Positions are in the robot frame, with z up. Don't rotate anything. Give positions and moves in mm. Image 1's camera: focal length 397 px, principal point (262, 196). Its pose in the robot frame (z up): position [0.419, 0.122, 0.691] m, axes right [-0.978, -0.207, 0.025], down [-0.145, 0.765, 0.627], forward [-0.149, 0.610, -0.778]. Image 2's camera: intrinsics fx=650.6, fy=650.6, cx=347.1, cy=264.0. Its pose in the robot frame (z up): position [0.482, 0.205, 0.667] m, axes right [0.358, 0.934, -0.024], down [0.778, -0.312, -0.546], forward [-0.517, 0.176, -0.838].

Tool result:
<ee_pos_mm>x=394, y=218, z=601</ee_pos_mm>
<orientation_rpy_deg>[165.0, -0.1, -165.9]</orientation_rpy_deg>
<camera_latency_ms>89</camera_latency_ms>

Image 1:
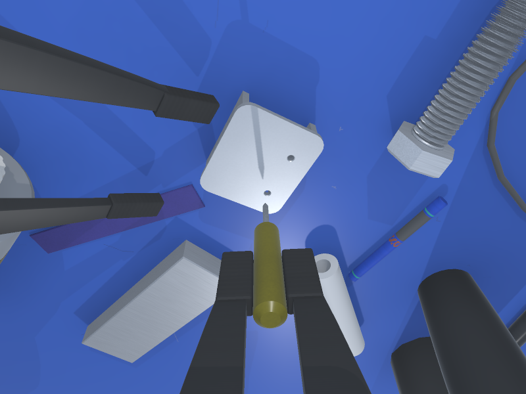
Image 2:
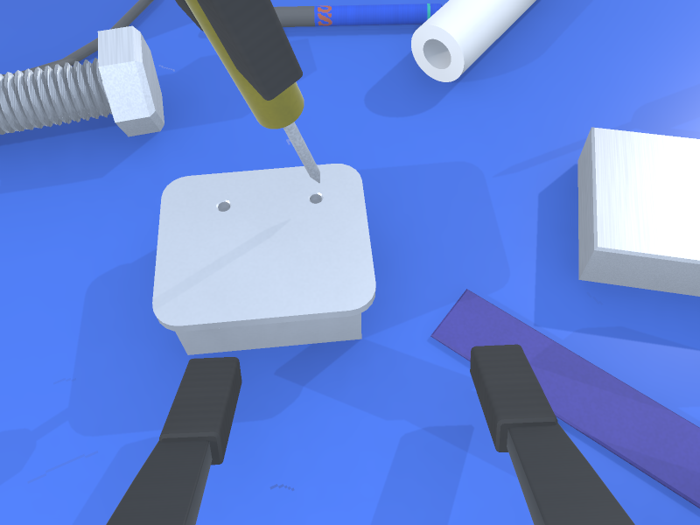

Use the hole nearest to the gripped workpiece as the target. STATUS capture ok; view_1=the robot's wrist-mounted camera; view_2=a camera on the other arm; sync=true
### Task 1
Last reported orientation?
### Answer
[165.0, -0.1, -165.9]
